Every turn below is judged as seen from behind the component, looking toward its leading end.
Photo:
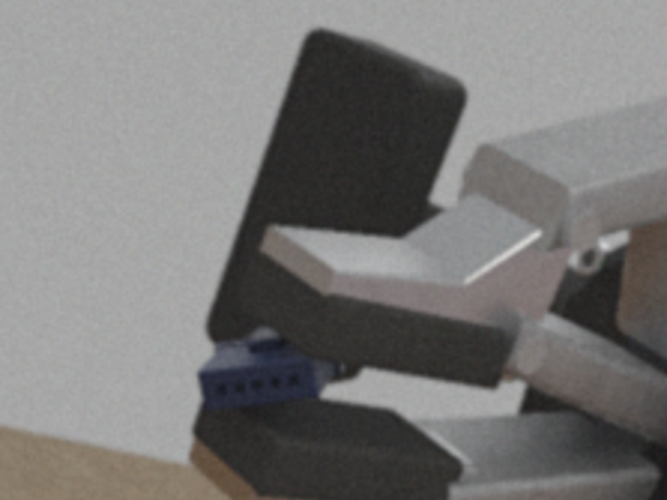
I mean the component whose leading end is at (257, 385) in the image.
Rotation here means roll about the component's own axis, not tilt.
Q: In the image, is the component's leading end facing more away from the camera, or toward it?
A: toward

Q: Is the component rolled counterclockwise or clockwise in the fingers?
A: clockwise
